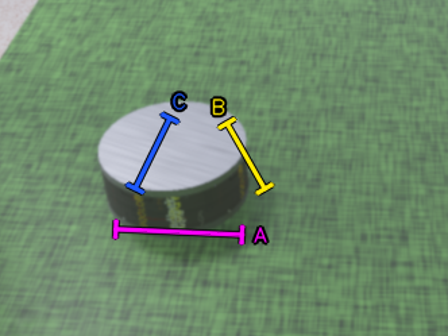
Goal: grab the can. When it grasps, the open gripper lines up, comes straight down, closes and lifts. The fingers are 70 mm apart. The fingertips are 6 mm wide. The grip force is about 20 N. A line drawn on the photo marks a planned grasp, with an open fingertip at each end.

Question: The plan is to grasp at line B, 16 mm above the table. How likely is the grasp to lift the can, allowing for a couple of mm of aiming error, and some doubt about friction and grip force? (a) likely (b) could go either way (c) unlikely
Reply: c
